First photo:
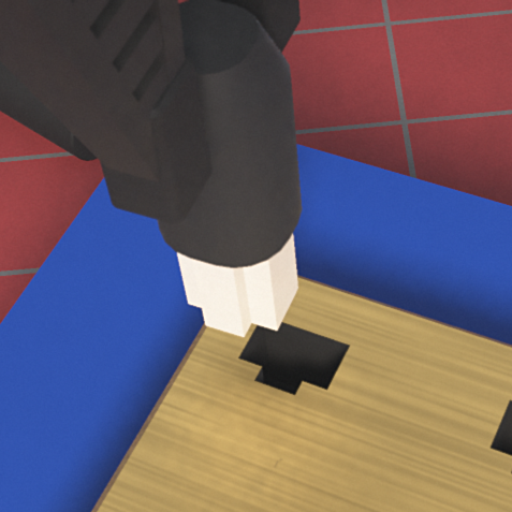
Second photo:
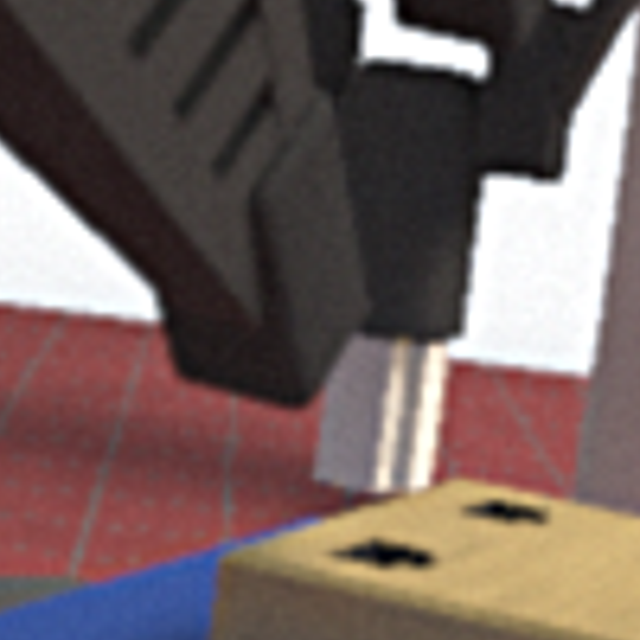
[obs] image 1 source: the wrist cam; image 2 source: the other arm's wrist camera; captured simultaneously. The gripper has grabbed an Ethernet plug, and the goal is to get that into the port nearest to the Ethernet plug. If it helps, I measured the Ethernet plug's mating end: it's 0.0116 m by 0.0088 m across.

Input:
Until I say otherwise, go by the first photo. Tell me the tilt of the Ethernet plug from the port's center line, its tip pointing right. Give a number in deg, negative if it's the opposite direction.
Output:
0

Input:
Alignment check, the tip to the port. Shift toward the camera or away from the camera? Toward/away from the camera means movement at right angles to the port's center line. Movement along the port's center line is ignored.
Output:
Toward

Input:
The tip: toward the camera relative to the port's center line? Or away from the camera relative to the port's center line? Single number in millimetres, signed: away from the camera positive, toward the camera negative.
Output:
+3.1

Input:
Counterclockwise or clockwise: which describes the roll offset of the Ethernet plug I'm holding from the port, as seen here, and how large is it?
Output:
Counterclockwise, 2°.

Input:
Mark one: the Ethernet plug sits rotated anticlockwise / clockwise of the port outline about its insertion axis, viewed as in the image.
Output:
anticlockwise

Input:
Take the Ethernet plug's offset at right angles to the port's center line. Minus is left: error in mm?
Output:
-5.3 mm

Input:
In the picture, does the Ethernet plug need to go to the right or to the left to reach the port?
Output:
It needs to go to the right.
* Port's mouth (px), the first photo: (294, 351)
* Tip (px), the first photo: (243, 297)
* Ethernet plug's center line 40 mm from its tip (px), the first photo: (203, 43)
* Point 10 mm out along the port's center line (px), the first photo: (289, 304)
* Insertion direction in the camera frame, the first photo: [0.08, 0.58, 0.81]
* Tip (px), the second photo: (367, 479)
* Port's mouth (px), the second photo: (381, 553)
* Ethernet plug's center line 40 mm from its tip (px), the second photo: (421, 72)
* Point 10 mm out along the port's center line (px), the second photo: (394, 458)
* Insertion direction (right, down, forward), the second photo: [-0.14, 0.96, 0.23]
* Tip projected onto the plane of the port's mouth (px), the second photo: (357, 563)
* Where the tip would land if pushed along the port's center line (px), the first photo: (249, 337)

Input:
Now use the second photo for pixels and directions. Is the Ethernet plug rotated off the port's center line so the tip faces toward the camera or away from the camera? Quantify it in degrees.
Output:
0 deg
